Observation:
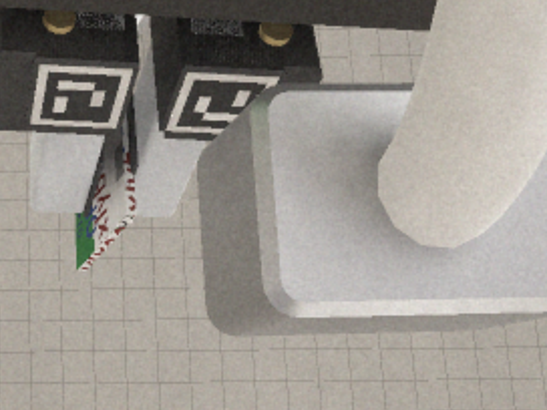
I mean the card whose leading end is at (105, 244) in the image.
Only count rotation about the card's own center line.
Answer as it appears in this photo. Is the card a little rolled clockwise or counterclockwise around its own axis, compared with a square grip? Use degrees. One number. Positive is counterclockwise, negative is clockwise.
-16

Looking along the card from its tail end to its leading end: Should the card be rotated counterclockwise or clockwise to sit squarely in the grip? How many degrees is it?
Clockwise, 16°

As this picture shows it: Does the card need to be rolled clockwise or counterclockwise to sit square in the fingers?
Counterclockwise
